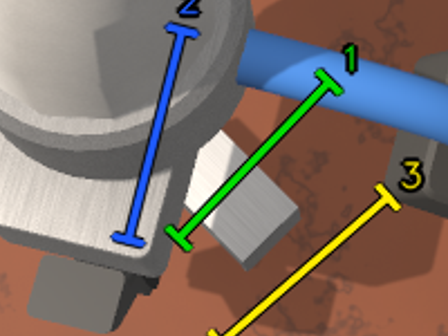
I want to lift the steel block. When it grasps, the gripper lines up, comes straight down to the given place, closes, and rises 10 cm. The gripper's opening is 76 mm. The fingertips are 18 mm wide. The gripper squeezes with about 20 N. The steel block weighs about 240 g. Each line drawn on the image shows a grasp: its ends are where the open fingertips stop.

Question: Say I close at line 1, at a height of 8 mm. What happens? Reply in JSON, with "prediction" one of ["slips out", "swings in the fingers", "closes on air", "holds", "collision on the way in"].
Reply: {"prediction": "holds"}
